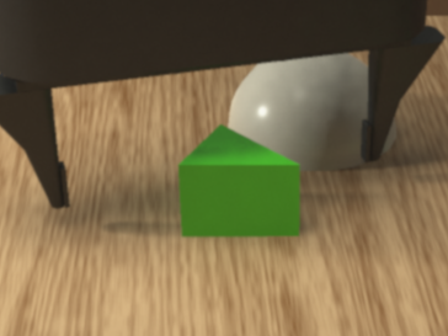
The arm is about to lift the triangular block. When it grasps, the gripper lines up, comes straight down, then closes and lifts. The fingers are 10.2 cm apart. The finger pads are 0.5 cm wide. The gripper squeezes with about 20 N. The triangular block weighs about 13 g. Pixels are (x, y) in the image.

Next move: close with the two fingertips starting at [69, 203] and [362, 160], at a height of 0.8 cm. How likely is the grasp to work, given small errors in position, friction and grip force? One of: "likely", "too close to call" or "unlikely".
too close to call
